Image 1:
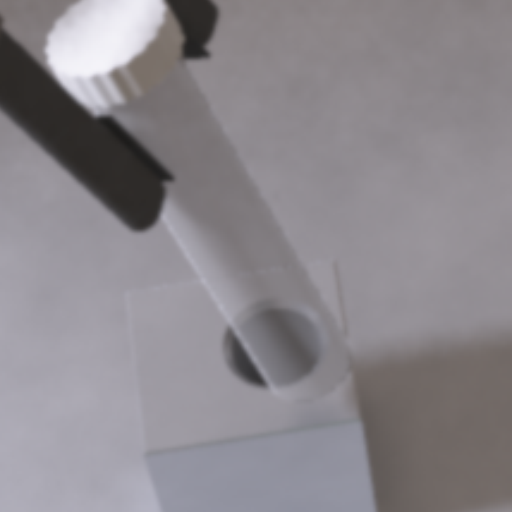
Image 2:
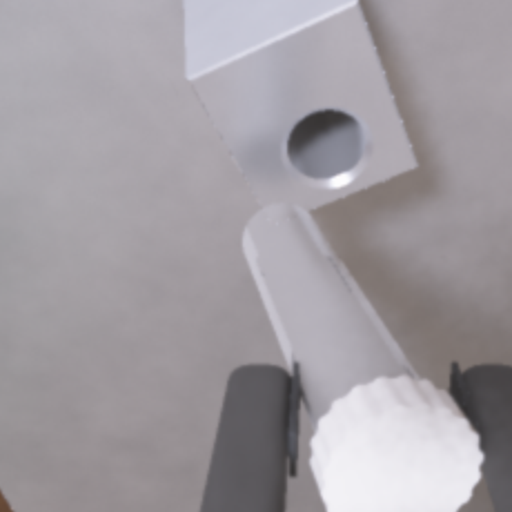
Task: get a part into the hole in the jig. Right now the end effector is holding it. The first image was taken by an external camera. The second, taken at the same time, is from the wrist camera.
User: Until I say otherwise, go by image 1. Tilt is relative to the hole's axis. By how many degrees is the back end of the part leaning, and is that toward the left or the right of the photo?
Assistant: 15°, toward the left.
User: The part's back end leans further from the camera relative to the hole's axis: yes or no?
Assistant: yes
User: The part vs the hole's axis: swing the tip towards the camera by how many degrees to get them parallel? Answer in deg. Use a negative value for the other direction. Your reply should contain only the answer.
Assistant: -13
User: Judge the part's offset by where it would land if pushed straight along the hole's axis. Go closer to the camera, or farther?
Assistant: Farther.
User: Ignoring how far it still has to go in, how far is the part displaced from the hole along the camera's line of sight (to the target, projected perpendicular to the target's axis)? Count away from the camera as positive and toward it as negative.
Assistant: -22.6 mm
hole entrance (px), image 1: [275, 343]
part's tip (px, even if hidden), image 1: [312, 368]
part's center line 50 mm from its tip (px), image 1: [236, 244]
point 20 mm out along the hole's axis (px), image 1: [267, 304]
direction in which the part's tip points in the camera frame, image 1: [0.32, 0.59, 0.74]
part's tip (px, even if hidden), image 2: [280, 239]
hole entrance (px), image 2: [327, 149]
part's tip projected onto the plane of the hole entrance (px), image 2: [274, 198]
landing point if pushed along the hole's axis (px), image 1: [319, 408]
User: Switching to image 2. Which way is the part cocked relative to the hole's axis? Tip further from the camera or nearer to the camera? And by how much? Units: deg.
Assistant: further, 18°
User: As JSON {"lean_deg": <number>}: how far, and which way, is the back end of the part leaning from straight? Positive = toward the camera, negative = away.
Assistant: {"lean_deg": 18}
